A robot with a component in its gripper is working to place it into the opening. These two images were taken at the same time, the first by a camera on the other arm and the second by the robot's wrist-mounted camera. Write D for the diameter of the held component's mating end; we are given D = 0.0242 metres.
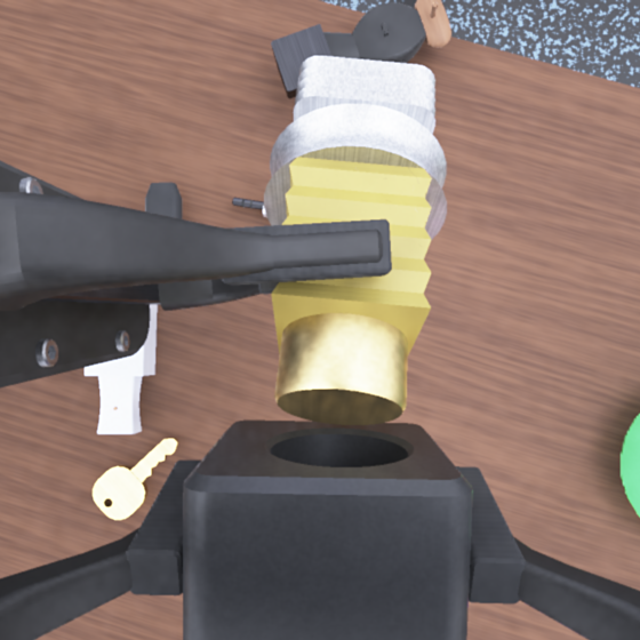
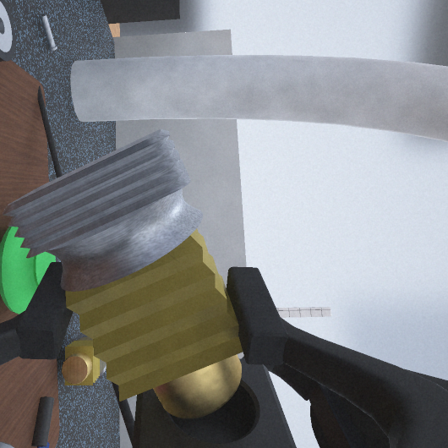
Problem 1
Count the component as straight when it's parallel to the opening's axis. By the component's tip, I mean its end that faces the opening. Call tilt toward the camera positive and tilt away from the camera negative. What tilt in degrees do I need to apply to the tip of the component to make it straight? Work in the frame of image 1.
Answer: -27°

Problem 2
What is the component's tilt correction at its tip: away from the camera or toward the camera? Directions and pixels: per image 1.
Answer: The tip needs 27° away from the camera.

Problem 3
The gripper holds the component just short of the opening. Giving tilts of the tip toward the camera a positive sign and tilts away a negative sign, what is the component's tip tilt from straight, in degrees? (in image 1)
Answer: +27°

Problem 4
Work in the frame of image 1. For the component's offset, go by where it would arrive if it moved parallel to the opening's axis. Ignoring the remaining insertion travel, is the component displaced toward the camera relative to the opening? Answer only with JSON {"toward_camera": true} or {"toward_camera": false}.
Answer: {"toward_camera": false}

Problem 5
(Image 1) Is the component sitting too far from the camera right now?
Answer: Yes

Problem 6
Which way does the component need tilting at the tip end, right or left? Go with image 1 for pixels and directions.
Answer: Right

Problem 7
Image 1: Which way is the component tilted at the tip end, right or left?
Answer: Left
